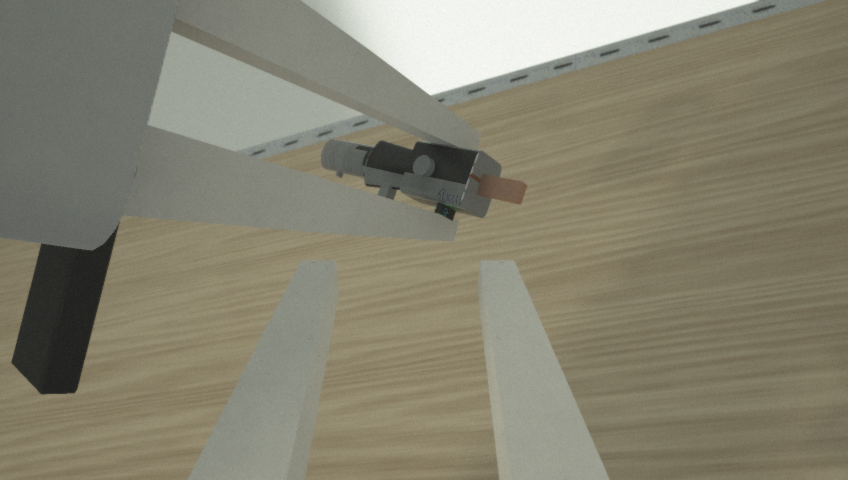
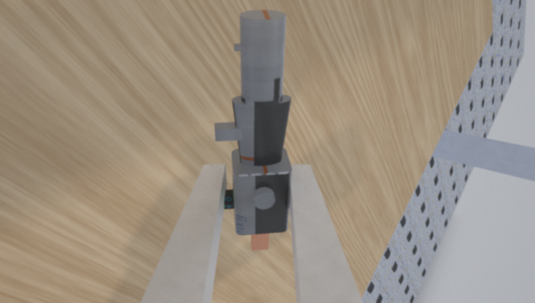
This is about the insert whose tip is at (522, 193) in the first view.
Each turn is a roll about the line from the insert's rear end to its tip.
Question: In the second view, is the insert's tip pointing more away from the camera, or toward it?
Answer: Away
